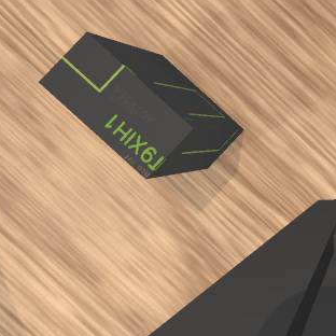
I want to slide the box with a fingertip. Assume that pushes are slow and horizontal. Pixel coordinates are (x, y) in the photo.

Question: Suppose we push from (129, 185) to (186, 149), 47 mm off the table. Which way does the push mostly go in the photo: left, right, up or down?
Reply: right

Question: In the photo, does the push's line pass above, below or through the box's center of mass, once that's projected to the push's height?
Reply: Below it

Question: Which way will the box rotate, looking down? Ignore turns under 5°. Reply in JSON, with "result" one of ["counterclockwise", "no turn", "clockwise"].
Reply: {"result": "counterclockwise"}
